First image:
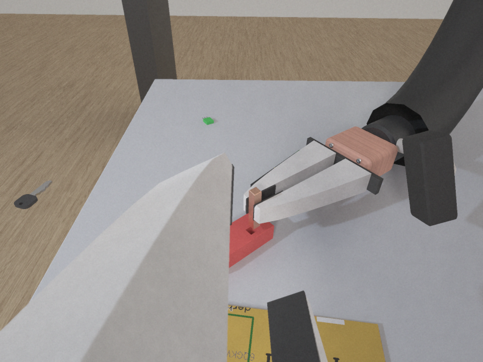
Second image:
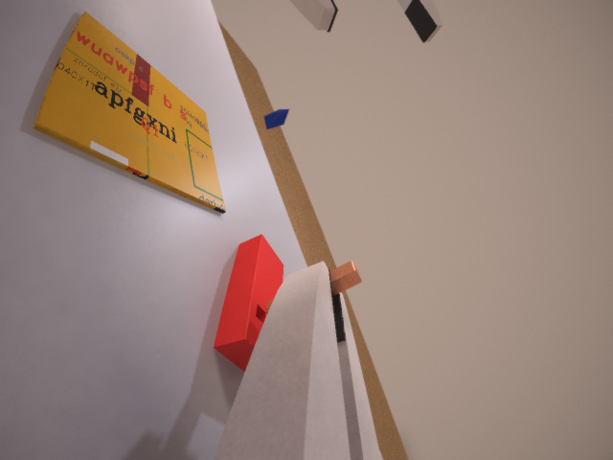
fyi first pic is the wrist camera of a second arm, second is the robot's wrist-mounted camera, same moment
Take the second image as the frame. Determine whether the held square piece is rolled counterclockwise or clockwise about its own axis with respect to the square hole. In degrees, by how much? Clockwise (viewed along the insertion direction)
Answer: Can't tell exactly from this view: probably between 17.0 deg clockwise and 12.0 deg counterclockwise. A closer look or another angle would help.
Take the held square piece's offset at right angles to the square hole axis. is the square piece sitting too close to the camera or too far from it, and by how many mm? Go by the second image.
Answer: too close to the camera, 2.2 mm
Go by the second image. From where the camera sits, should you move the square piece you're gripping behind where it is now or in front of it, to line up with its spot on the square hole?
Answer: Behind
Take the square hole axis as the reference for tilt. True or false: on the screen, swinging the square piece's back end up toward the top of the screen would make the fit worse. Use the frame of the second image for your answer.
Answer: True
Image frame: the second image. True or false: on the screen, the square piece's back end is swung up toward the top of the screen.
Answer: True
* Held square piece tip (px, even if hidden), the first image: (254, 225)
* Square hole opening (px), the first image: (251, 230)
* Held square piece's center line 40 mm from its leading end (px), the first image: (255, 194)
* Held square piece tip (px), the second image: (270, 312)
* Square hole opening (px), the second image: (261, 314)
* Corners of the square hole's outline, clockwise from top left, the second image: (257, 303), (265, 313), (264, 325), (255, 315)
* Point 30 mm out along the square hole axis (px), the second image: (318, 294)
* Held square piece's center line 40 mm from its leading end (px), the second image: (349, 274)
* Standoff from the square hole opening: 6.2 mm
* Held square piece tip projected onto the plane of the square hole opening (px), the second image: (259, 315)
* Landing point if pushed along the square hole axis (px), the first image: (253, 230)
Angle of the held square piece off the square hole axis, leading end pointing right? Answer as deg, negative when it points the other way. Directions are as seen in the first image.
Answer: +0.7
